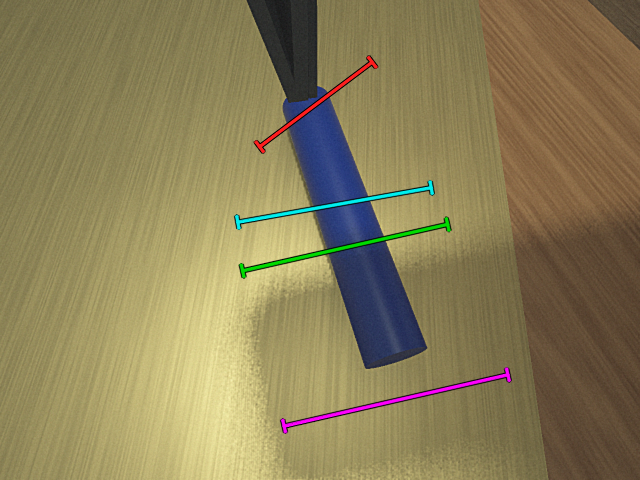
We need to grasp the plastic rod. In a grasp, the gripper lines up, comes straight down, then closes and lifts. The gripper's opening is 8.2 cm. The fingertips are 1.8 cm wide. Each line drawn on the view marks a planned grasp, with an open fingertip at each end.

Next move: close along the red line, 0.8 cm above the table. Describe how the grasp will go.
It slips out as the fingers close.
